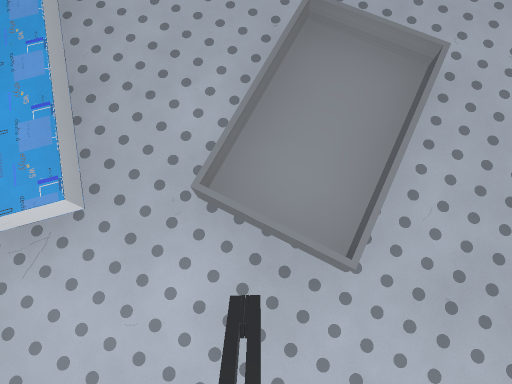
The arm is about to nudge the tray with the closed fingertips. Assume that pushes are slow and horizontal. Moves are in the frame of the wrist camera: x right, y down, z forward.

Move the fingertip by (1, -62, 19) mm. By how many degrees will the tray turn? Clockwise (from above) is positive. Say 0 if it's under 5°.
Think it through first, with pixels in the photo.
The push goes from (245, 301) to (248, 189).
In the photo, it goes mostly up.
The center of mass is at (323, 123). Projected to the push's height, it's at (326, 116).
The push's line passes left of the center of mass.
Pushing up, left of the center of mass, turns it clockwise.
Answer: 7
